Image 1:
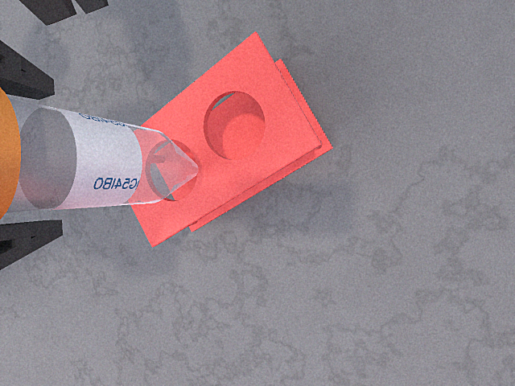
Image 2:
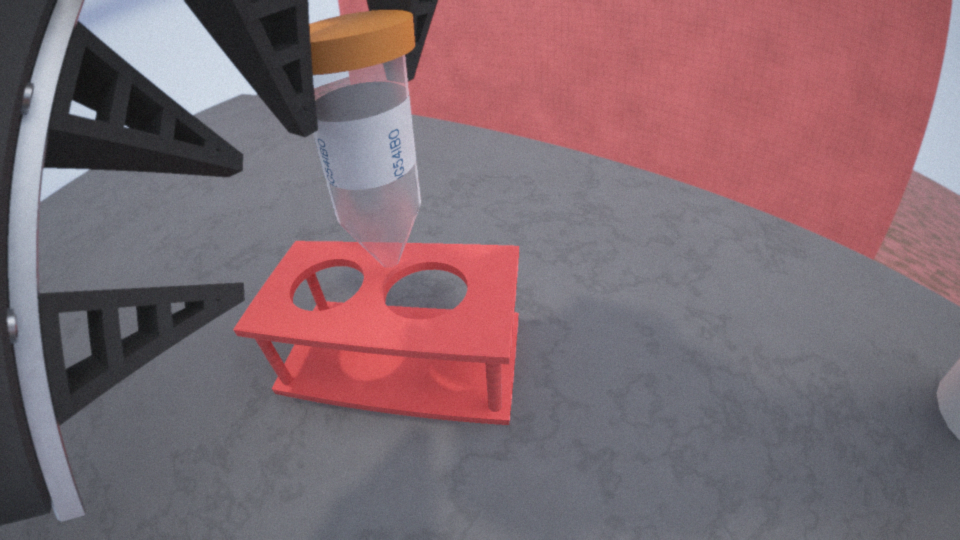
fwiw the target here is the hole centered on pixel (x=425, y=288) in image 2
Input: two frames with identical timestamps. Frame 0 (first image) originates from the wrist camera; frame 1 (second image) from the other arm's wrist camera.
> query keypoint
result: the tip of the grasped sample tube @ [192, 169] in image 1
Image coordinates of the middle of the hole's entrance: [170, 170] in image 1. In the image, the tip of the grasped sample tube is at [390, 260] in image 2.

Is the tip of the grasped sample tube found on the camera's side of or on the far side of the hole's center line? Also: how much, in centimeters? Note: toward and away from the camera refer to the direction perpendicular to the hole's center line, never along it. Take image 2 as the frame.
Far side, 1.19 cm

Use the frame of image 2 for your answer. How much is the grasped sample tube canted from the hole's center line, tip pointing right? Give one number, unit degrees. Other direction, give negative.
-1

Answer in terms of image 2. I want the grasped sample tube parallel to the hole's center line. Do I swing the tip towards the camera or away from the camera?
Towards
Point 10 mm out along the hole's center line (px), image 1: [156, 171]
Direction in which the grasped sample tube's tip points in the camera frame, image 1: [0.44, -0.02, 0.90]
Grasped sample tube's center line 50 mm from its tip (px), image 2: [363, 132]
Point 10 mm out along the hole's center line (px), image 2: [420, 265]
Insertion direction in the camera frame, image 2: [0.05, 0.78, 0.63]
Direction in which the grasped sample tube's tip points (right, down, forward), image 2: [0.01, 0.69, 0.72]
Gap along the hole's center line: 0.57 cm
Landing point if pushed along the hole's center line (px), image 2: [393, 273]
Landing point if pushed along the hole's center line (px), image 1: [199, 169]

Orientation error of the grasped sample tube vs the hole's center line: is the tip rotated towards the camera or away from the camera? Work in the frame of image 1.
Towards

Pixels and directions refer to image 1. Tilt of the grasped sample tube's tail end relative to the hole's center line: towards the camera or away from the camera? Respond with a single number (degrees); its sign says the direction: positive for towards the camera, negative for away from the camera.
-6
